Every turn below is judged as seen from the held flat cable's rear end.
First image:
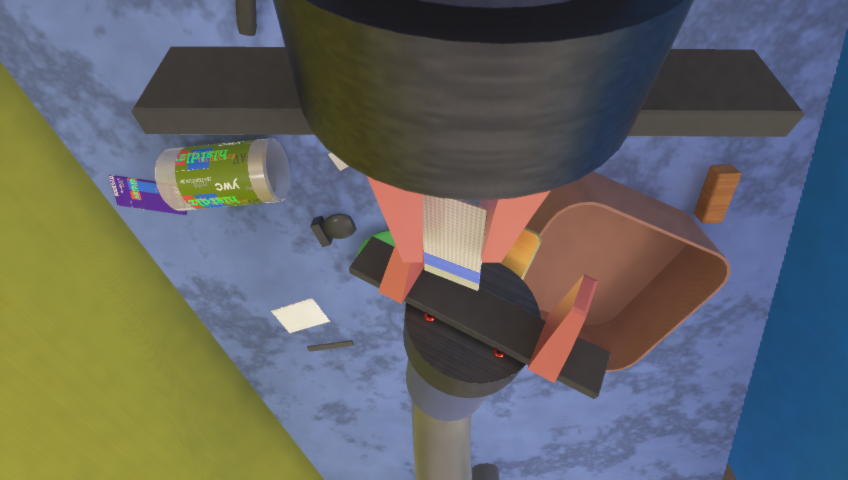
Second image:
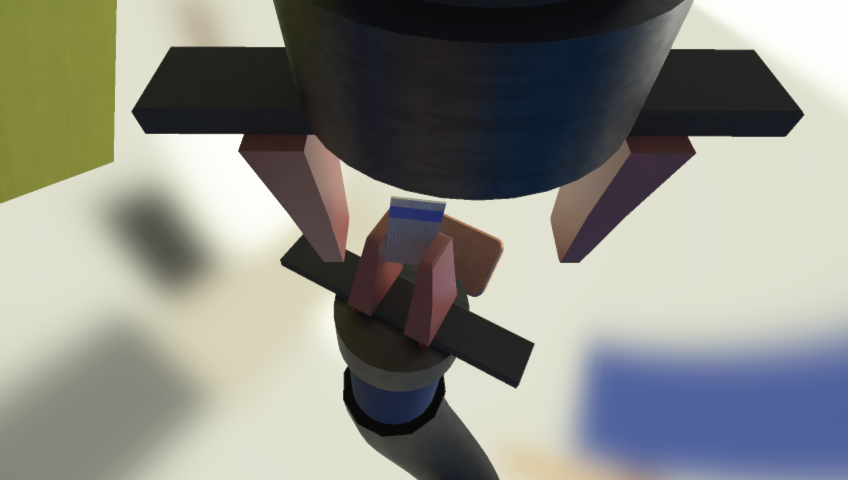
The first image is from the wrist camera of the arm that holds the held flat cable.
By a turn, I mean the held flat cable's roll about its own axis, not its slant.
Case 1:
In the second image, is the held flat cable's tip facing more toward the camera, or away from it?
Toward
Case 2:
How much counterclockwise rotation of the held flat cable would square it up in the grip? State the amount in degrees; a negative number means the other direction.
26
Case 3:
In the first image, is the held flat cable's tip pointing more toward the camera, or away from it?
Away
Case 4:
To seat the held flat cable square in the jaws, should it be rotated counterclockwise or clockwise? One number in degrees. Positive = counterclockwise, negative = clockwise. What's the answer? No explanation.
26
